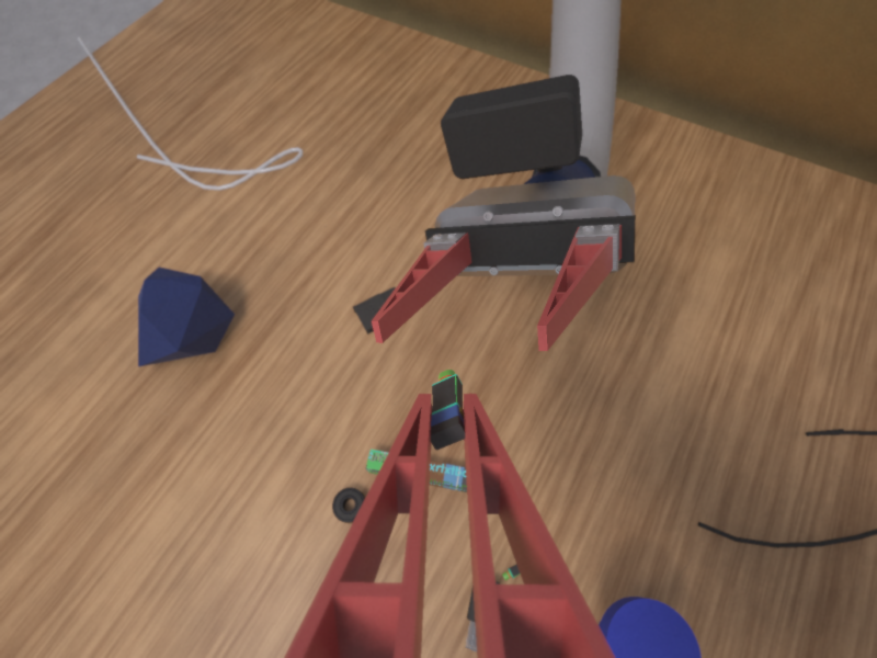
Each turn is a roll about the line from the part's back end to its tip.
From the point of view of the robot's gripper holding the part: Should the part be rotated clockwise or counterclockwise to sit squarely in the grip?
clockwise
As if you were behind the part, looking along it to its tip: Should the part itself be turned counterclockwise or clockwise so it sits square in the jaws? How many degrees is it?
clockwise, 26°
